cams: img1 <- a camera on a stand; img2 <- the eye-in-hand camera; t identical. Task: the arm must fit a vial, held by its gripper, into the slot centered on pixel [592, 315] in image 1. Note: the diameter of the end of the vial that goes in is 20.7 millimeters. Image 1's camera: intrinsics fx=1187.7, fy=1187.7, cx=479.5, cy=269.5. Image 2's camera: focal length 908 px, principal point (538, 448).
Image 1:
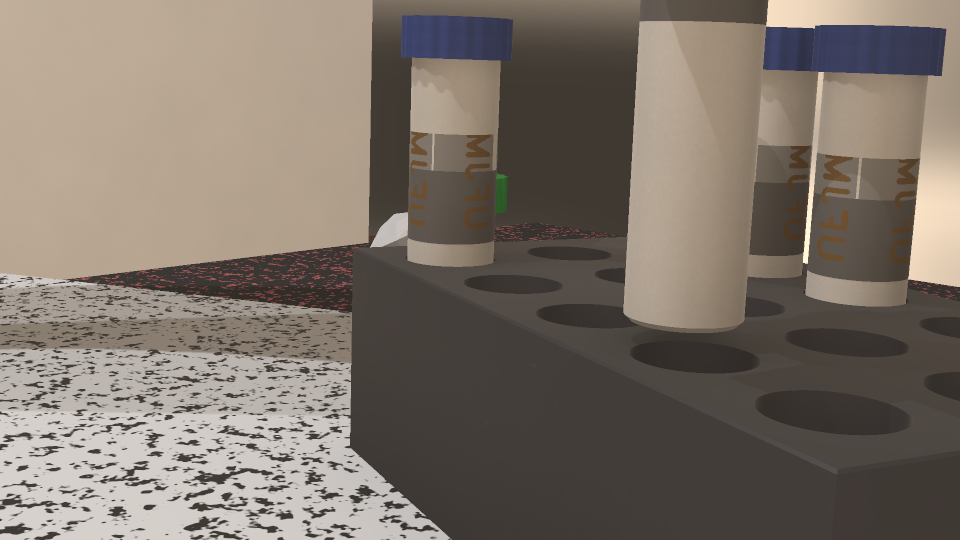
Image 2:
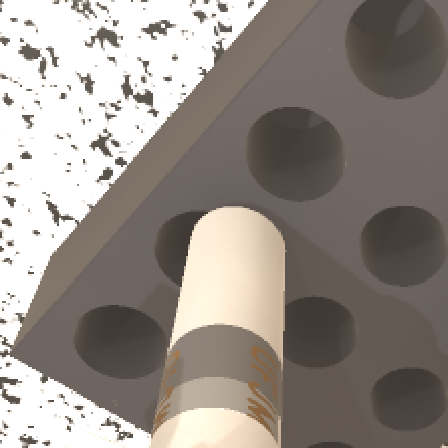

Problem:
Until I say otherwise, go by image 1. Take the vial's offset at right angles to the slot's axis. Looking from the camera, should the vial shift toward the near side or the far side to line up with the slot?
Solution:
Far side
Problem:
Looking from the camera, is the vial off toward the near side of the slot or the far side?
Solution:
Near side
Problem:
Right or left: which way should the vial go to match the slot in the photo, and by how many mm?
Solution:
Left, 16.4 mm
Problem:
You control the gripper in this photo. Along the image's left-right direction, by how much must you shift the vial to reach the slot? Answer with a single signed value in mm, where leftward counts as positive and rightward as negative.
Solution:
+16.4 mm
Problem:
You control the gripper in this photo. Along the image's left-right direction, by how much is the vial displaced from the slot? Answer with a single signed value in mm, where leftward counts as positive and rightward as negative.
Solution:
-16.4 mm
